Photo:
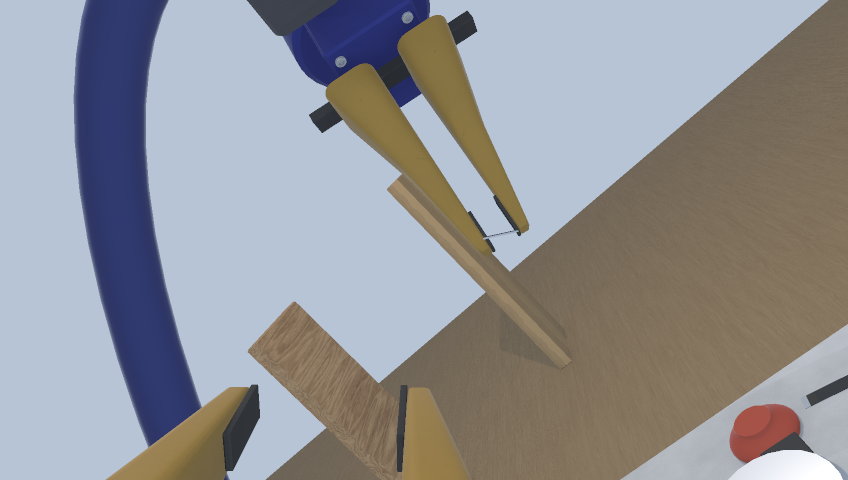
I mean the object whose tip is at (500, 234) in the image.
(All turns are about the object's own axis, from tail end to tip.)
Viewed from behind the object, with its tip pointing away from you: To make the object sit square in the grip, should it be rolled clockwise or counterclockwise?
clockwise
